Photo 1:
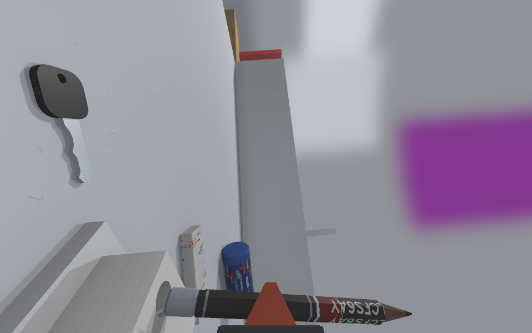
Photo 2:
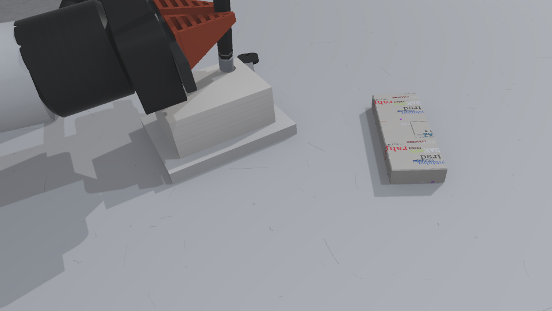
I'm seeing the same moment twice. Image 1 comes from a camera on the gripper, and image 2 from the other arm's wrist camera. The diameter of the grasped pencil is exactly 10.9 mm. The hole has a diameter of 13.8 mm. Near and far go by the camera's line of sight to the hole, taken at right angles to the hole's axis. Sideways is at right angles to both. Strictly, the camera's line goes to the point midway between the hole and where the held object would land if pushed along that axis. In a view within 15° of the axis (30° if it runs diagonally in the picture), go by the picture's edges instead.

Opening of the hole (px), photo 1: (164, 298)
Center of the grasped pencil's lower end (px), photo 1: (167, 301)
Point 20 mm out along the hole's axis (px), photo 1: (209, 293)
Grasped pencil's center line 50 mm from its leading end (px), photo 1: (277, 306)
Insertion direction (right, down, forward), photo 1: [-1.00, 0.08, -0.03]
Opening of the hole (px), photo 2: (226, 69)
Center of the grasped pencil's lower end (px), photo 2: (226, 68)
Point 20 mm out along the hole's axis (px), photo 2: (222, 44)
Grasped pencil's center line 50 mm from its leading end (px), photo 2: (222, 10)
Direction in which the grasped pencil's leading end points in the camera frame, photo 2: [-0.04, 0.58, 0.81]
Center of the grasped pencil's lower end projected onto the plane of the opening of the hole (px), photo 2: (226, 70)
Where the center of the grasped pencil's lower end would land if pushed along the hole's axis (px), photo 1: (164, 301)

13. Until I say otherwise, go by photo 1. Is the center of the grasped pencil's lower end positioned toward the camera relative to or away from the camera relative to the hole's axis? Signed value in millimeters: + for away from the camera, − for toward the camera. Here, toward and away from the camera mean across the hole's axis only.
+0.9

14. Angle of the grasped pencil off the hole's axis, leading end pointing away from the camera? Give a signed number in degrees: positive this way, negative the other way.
-14

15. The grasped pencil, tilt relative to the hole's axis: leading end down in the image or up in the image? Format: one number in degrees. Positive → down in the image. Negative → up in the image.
-8

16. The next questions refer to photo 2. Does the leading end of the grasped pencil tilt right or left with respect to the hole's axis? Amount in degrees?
Left, 5°

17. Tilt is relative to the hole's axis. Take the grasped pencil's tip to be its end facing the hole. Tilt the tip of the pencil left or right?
Right
